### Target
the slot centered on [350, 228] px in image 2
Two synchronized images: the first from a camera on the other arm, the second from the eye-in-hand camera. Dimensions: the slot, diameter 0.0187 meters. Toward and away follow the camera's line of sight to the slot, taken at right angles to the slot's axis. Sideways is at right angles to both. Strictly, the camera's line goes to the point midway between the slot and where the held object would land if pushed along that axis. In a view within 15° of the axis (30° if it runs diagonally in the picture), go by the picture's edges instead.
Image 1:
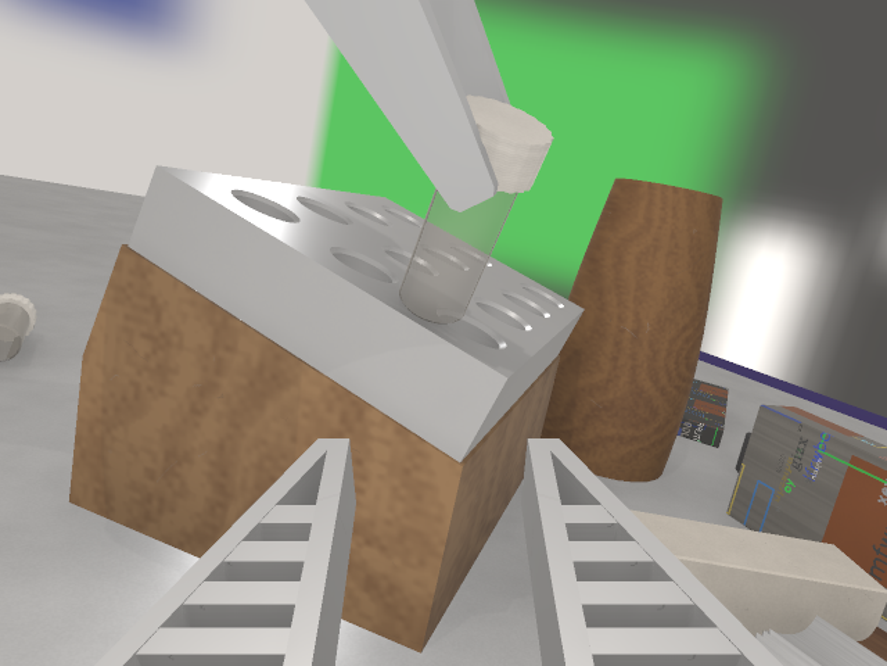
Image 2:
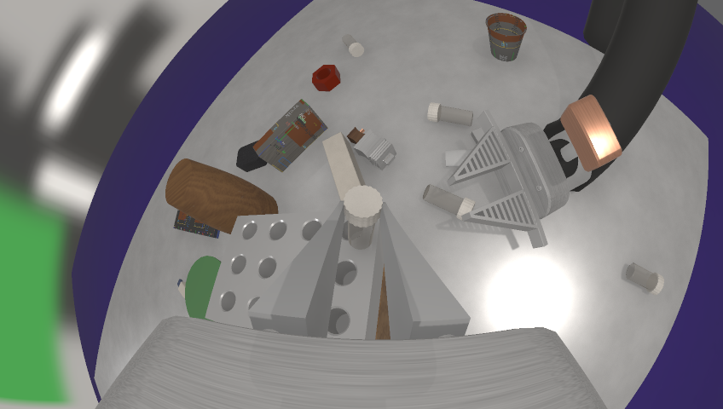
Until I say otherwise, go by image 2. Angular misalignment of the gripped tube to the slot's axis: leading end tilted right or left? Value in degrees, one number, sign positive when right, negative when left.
-16
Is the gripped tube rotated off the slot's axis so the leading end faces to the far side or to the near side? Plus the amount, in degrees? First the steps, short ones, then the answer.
Leading end at [360, 238]
50 mm back along its center line: [363, 201]
If it were straight, that would be at [333, 201]
The difference has a component of 13.6 px to the near side
At about 1.32 px/mm, that's 13.6 / 1.32 = 10.3 mm
Its rear end leans asin(10.3 / 50) = 12° that way, so its leading end points to the far side
Final answer: Far side, 12°
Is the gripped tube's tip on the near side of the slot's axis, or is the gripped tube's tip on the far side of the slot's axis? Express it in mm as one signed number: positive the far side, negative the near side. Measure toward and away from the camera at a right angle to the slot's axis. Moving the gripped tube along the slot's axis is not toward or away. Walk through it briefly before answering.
Image 2: leading end at [360, 238], slot at [350, 228]
Image 1: leading end at [431, 303], slot at [471, 328]
Let g be the gap along the axis, d the offset away from image 2's camera, and s the offset to the right in image 2
s ≈ 1.1 mm
In image 2 it looks -10.3 mm out along the axis: 0.58 g + 0.82 d = -10.3
In image 1 it looks 0.8 mm out along the axis: 0.97 g + 0.12 d - 0.22 s = 0.8
Solving: g = 2.9 mm, d = -14.6 mm
Final answer: -14.6
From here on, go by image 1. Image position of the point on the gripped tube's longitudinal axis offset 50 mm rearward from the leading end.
[503, 123]
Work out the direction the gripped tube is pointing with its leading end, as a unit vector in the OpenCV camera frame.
[-0.32, 0.75, 0.58]
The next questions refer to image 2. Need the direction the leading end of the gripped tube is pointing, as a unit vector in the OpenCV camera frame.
[-0.04, 0.54, 0.84]
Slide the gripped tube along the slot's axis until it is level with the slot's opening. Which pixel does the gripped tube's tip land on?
[361, 240]
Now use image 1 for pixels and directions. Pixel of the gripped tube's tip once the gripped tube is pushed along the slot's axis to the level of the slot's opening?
[426, 313]
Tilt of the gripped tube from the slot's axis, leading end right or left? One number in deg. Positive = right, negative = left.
4
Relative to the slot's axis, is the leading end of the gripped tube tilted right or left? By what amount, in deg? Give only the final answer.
Right, 4°
